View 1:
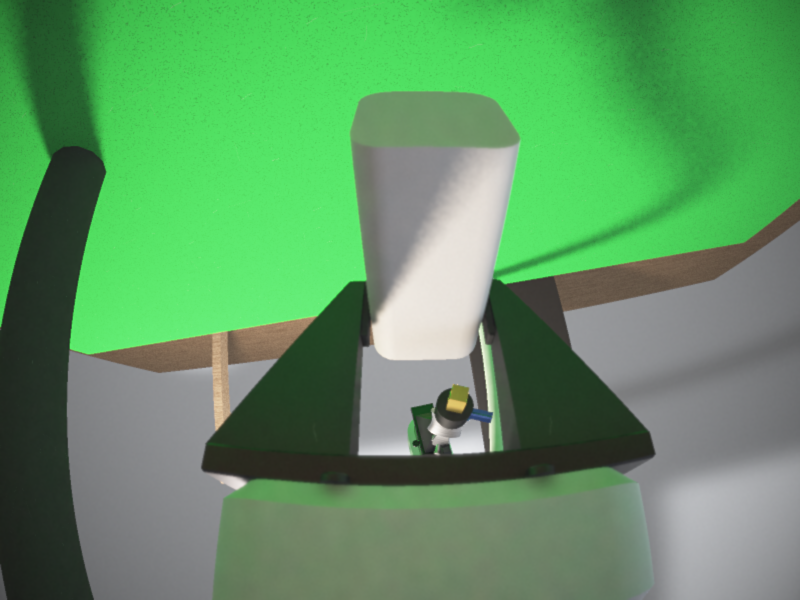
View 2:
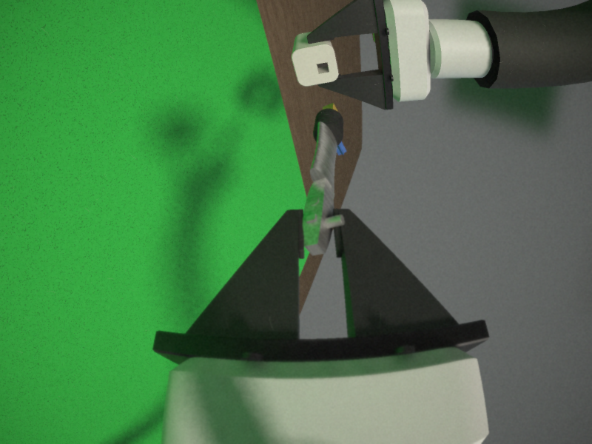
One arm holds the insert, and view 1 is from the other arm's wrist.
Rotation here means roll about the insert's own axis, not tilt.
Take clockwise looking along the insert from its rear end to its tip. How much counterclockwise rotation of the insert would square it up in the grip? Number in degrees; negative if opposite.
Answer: -28.0
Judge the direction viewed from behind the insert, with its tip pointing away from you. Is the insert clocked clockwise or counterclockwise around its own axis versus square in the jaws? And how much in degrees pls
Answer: Counterclockwise, 28.0 deg
